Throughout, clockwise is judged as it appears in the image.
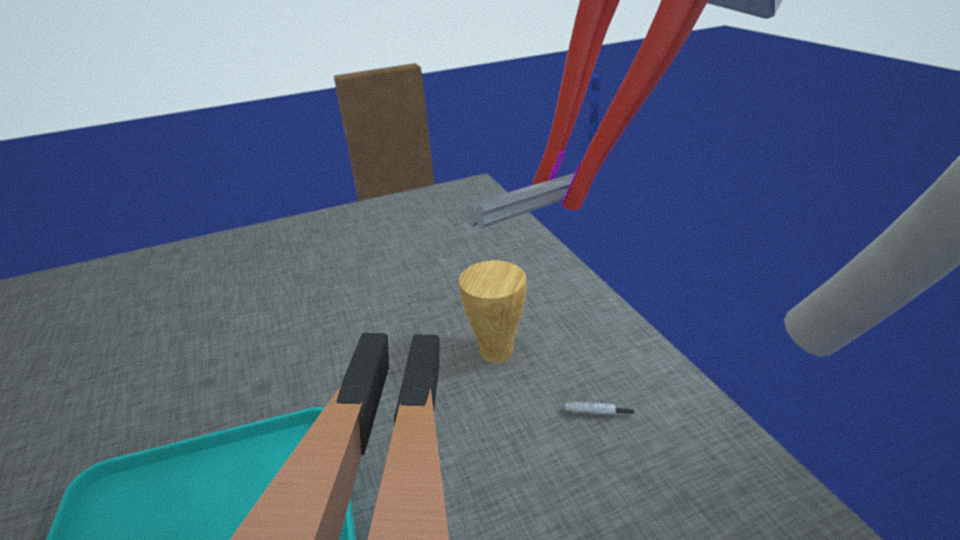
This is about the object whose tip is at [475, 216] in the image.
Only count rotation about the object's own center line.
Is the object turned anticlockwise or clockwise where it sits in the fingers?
clockwise
